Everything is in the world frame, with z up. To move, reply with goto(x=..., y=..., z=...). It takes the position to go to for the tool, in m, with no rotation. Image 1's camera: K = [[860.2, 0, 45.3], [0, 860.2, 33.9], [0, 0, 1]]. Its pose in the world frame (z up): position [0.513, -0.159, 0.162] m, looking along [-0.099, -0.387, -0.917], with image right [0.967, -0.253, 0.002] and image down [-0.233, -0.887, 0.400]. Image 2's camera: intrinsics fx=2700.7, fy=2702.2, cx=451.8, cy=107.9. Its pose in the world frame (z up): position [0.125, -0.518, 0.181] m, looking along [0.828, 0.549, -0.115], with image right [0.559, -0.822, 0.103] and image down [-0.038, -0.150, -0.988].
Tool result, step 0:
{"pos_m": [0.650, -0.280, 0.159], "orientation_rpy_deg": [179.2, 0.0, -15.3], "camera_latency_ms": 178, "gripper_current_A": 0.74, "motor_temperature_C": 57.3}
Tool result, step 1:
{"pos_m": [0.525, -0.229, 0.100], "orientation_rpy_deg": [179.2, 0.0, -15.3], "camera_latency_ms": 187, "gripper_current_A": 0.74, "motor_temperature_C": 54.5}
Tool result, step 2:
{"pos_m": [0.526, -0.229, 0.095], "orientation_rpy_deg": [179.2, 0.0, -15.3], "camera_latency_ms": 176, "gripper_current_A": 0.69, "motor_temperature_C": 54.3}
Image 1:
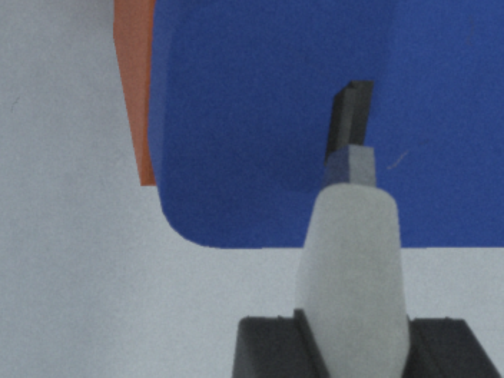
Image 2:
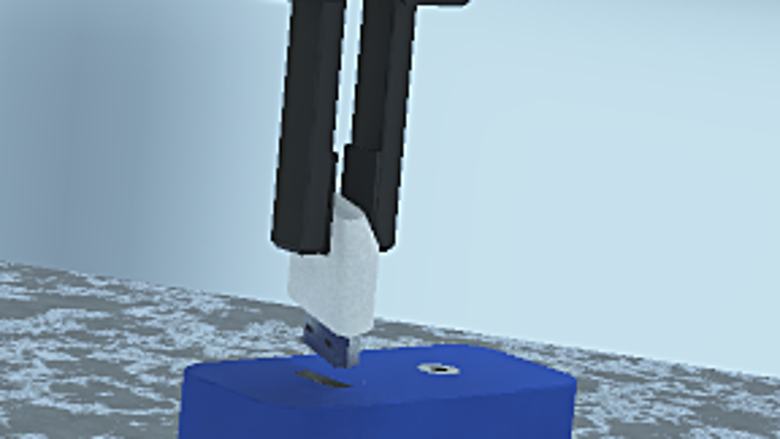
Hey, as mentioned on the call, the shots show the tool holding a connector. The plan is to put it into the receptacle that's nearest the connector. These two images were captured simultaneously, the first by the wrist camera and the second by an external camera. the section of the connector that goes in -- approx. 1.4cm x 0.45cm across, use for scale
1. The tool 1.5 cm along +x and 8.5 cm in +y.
goto(x=0.541, y=-0.144, z=0.095)

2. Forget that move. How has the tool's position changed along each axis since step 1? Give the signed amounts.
[0.001, 0.000, -0.005]
